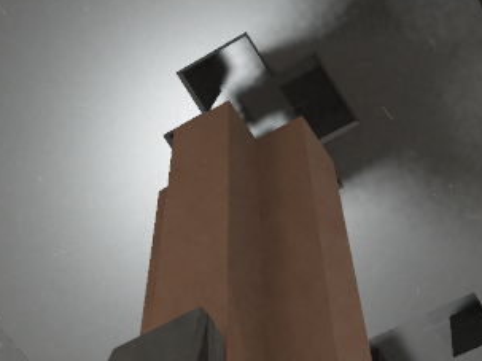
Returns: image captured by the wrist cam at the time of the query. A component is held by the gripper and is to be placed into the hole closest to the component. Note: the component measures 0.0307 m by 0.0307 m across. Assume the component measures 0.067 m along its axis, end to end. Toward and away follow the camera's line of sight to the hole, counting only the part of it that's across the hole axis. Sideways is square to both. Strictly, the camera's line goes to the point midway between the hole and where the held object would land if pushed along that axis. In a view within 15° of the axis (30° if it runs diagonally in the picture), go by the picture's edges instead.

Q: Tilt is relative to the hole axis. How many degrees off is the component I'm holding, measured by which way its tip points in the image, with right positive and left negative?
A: -14°

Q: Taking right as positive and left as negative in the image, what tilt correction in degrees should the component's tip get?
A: 14°

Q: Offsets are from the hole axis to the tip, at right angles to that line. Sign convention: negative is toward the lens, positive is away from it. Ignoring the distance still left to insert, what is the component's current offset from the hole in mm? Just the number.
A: 5

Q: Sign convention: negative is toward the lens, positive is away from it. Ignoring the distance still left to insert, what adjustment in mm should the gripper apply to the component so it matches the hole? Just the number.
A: -5

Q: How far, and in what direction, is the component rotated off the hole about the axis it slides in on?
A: 2 degrees clockwise

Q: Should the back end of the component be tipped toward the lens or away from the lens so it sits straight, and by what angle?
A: Toward the lens, 6°
